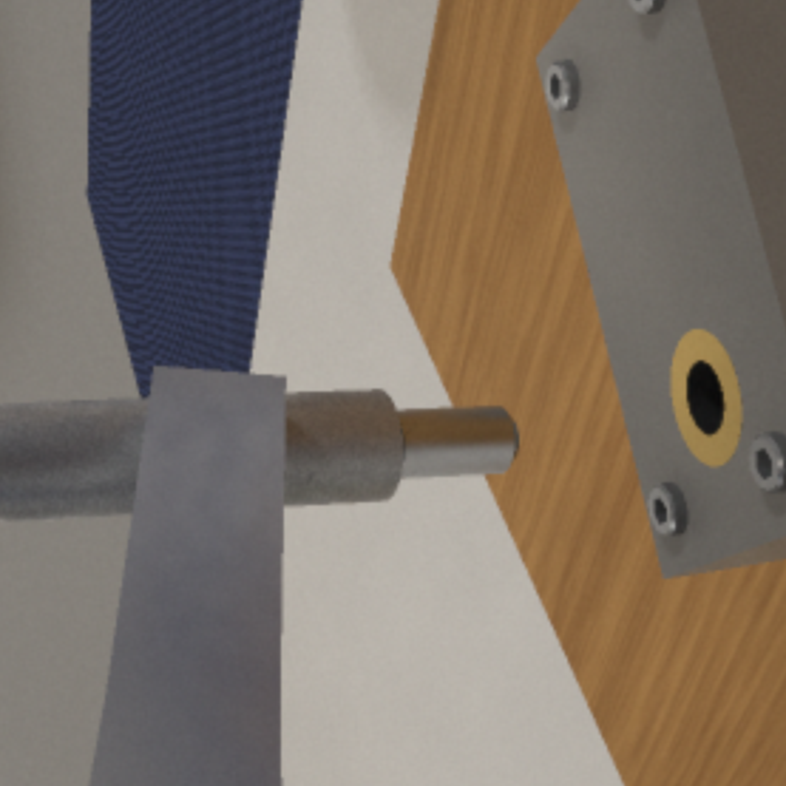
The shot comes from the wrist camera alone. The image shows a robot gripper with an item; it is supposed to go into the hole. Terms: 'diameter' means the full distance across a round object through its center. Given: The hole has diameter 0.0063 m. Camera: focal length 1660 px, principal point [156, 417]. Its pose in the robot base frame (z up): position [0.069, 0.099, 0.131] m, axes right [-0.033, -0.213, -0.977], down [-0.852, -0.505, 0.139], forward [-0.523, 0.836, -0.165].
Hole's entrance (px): [705, 397]
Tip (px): [508, 439]
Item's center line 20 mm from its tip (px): [272, 450]
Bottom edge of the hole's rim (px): [711, 435]
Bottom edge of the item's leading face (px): [509, 462]
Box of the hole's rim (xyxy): [686, 360, 724, 435]
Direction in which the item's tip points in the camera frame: [0.97, -0.04, 0.25]
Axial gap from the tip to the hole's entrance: 17.7 mm
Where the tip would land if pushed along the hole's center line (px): [711, 408]

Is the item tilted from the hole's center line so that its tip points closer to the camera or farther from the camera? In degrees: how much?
6 deg farther

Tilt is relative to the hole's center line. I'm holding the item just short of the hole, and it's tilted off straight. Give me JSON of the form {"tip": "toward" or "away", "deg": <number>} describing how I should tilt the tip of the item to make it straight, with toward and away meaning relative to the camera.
{"tip": "toward", "deg": 6}

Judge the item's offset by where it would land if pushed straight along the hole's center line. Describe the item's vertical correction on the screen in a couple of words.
Move it up

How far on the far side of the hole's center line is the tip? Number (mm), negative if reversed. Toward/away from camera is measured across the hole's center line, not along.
-0.7

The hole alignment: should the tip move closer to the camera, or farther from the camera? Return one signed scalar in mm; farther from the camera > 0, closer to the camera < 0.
0.7

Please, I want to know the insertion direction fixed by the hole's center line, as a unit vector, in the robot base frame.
[0.00, 0.00, -1.00]

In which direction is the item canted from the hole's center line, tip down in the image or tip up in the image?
Down

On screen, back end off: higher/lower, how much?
Higher, 5°

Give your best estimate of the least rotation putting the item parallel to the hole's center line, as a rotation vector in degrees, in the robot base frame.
[-2, -8, 0]
